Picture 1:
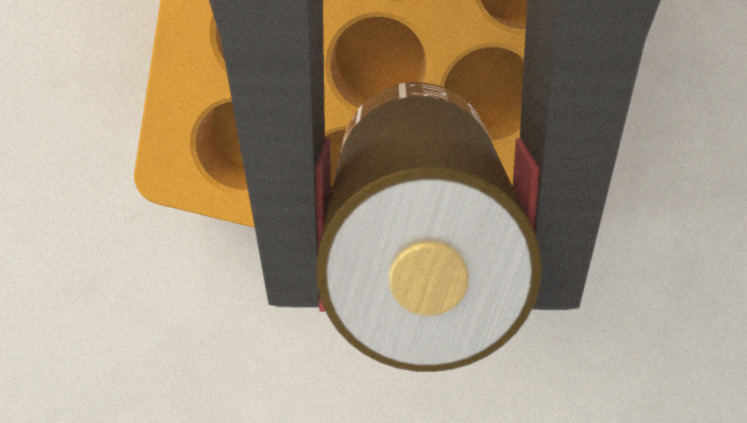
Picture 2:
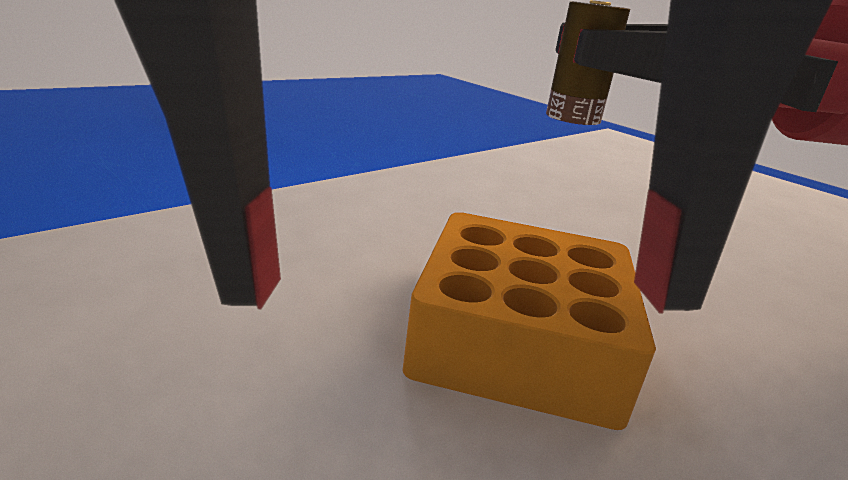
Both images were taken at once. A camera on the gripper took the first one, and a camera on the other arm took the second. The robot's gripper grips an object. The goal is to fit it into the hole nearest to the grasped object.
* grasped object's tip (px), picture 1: (415, 154)
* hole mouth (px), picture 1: (378, 66)
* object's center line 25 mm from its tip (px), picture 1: (420, 202)
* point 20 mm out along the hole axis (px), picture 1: (377, 79)
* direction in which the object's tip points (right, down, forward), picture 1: [0.02, -0.35, 0.94]
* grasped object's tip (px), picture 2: (573, 118)
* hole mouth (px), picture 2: (533, 269)
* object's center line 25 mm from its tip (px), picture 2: (585, 63)
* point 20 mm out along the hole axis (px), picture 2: (540, 238)
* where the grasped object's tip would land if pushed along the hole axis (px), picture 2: (535, 276)
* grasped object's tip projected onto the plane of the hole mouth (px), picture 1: (405, 68)

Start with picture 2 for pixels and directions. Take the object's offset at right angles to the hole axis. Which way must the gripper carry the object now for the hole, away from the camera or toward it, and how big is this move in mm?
Away from the camera, 7.6 mm.

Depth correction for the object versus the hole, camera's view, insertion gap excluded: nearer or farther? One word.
farther

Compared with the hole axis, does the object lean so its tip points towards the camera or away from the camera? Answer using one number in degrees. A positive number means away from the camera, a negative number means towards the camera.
0

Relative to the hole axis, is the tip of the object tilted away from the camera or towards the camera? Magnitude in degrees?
0 degrees

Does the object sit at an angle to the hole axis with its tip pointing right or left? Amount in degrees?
0 degrees

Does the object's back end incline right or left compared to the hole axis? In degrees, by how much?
0 degrees

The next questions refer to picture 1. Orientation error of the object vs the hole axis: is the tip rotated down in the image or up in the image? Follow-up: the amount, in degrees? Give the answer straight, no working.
0 degrees
